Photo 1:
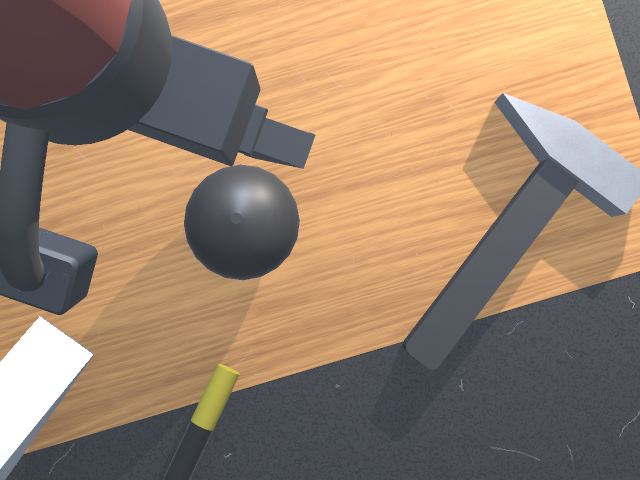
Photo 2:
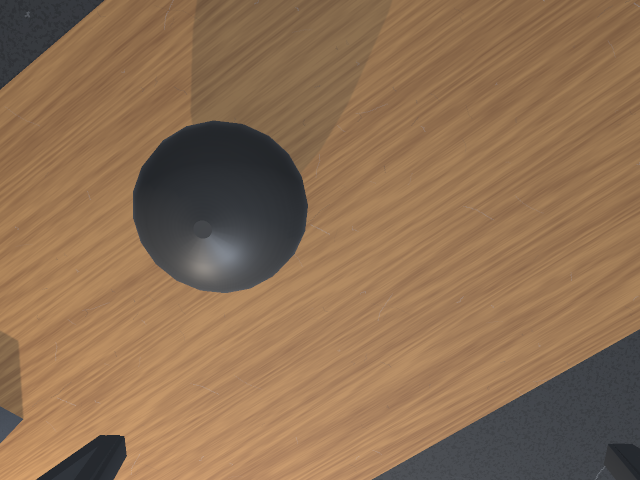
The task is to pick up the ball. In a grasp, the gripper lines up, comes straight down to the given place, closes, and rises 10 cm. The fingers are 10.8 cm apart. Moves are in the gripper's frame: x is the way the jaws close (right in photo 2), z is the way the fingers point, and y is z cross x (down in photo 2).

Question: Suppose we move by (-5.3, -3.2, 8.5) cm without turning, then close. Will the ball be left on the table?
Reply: Yes.

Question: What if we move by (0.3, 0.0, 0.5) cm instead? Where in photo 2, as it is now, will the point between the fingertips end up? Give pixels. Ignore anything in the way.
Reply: (374, 434)

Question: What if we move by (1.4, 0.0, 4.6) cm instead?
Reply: (397, 349)

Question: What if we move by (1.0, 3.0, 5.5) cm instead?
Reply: (377, 411)

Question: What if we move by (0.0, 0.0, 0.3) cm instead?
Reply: (364, 441)
